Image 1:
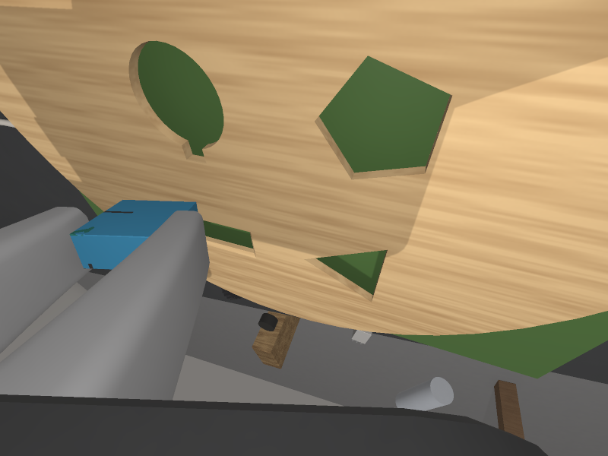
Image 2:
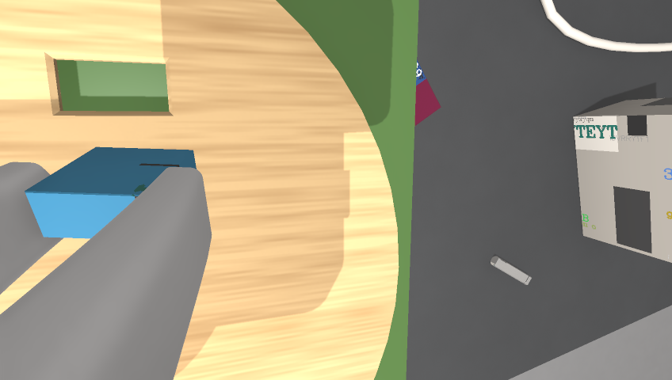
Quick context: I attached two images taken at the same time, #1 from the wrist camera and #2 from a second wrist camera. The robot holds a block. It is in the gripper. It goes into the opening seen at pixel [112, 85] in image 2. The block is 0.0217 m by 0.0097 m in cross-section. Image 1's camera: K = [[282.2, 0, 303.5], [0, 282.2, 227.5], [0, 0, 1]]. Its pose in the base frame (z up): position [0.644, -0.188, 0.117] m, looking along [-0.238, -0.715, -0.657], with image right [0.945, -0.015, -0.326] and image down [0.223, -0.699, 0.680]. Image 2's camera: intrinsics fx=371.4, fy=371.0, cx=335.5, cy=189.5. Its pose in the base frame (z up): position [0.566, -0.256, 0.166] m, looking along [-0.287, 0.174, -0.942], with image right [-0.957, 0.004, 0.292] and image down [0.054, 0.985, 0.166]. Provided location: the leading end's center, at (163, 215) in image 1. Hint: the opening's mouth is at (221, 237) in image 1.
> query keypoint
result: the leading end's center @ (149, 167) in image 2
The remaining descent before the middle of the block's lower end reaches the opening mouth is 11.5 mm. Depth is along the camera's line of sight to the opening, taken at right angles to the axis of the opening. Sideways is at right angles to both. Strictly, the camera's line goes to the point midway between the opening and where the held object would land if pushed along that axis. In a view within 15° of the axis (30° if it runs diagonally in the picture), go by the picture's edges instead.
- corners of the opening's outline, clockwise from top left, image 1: (189, 218), (248, 233), (253, 255), (198, 240)
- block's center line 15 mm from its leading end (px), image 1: (136, 240)
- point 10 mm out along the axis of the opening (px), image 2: (100, 81)
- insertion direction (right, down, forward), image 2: [-0.29, -0.17, 0.94]
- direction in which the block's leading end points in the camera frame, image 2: [0.02, -0.47, 0.88]
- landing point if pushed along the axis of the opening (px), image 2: (157, 162)
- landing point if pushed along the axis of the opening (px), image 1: (186, 192)
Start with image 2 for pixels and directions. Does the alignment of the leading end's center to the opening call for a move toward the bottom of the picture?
no
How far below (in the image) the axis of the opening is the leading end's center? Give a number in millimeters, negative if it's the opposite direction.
19
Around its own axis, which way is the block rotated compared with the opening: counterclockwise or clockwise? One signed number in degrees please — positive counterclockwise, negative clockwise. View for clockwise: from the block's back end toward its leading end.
1
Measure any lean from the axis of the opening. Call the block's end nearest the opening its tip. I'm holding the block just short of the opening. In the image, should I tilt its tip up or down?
Down
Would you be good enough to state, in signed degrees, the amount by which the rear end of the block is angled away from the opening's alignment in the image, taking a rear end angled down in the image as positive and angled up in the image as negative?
+18°
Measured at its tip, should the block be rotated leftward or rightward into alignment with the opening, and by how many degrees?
Leftward, 17°
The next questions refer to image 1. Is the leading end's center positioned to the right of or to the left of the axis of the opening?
left
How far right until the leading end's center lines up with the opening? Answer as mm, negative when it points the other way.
19
